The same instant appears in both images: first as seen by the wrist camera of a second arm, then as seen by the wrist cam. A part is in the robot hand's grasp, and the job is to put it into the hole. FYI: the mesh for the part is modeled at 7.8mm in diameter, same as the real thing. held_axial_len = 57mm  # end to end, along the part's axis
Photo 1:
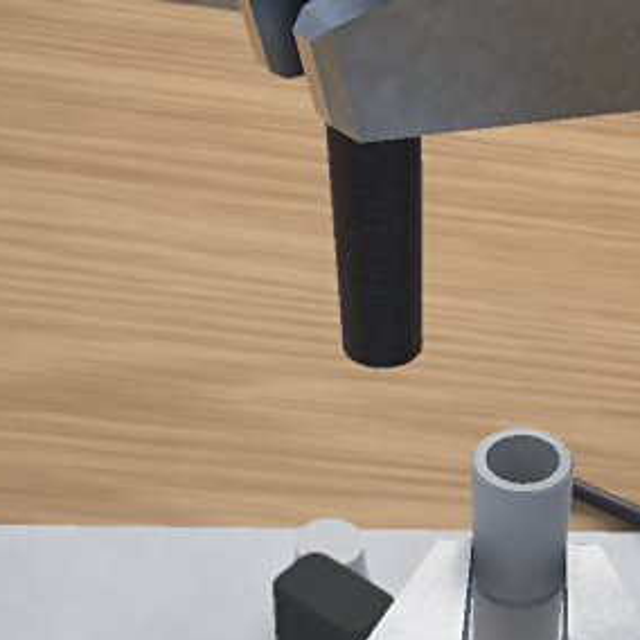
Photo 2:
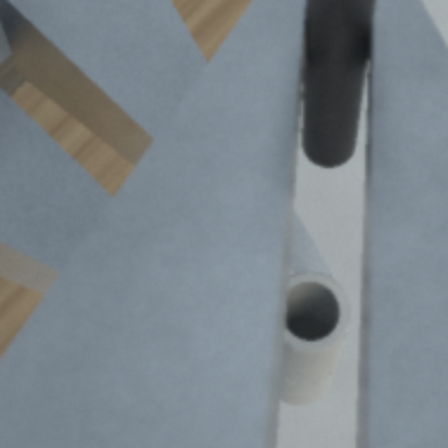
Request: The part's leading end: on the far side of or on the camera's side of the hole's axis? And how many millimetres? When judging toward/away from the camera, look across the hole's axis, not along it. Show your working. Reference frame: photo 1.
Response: Photo 1: leading end at (382, 344), hole at (522, 458)
Photo 2: leading end at (328, 142), hole at (310, 310)
Let g be the gap along the axis, d the offset away from photo 1's camera, and s the offset to the right in photo 1
s ≈ -14.8 mm
In photo 1 it looks 10.6 mm out along the axis: 0.76 g + 0.65 d + 0.05 s = 10.6
In photo 2 it looks -2.2 mm across the axis (right is positive): 0.92 d - 0.4 s = -2.2
Solving: g = 22.5 mm, d = -8.8 mm
Final answer: 8.8 mm to the camera's side

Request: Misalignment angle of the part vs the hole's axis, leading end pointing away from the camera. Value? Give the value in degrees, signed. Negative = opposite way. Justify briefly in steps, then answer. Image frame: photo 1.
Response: Leading end at (382, 344)
10 mm back along its center line: (379, 252)
If it were straight, that would be at (375, 250)
The difference has a component of 1.3 px towards the camera
At about 5.73 px/mm, that's 1.3 / 5.73 = 0.2 mm
Its rear end leans asin(0.2 / 10) = 1° that way, so its leading end points away from the camera
Final answer: 1

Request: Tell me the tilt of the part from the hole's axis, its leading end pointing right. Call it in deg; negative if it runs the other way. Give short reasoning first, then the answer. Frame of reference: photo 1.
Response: Leading end at (382, 344)
10 mm back along its center line: (379, 252)
If it were straight, that would be at (375, 250)
The difference has a component of 3.8 px right
At about 11.12 px/mm, that's 3.8 / 11.12 = 0.3 mm
Its rear end leans asin(0.3 / 10) = 2° that way, so its leading end points left
Final answer: -2
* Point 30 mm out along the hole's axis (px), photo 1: (532, 227)
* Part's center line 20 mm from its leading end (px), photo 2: (334, 77)
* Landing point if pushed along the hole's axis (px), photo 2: (318, 202)
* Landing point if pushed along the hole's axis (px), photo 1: (396, 512)

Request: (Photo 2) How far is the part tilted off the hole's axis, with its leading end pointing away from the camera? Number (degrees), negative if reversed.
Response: 1
